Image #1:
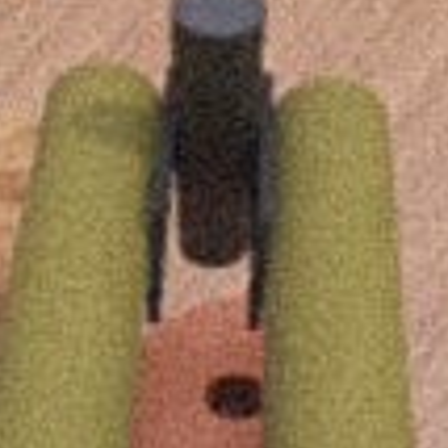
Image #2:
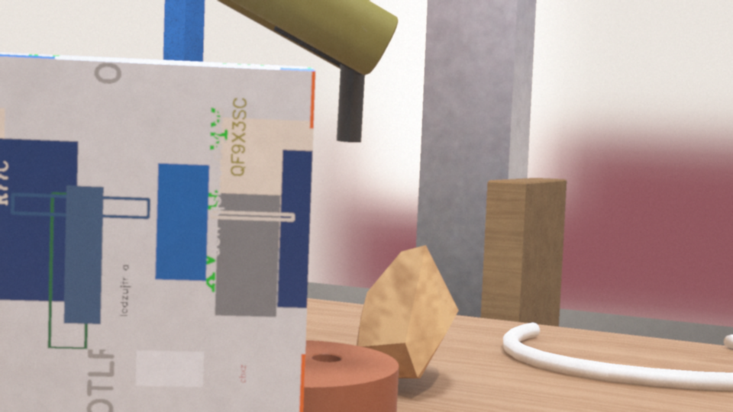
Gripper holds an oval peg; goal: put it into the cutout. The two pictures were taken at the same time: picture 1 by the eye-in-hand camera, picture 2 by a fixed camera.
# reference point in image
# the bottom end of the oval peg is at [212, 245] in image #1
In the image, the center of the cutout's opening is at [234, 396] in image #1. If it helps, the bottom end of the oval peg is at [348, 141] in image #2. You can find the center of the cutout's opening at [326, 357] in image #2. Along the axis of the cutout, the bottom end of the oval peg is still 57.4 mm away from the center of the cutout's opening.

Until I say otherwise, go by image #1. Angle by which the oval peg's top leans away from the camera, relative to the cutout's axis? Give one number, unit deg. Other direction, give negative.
-1
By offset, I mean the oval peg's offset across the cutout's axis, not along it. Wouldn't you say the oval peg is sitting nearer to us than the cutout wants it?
No
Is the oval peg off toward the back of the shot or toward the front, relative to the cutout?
Toward the back
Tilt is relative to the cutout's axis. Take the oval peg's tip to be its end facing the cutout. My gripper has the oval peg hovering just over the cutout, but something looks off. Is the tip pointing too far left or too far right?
Too far left.
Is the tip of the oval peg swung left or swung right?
It's swung left.
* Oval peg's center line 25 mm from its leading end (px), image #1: [214, 162]
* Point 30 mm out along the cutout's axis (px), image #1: [224, 339]
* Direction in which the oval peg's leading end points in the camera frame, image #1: [-0.04, 0.43, 0.90]
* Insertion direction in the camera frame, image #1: [0.03, 0.43, 0.90]
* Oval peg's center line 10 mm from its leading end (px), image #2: [350, 103]
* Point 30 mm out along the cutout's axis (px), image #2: [330, 244]
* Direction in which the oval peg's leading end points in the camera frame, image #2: [-0.06, 0.99, 0.13]
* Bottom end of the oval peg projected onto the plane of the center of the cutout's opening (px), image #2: [340, 357]
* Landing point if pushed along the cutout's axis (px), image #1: [235, 374]
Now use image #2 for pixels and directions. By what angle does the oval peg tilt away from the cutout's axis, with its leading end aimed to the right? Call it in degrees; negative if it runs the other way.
-1
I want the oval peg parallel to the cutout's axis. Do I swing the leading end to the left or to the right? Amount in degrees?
1 deg right
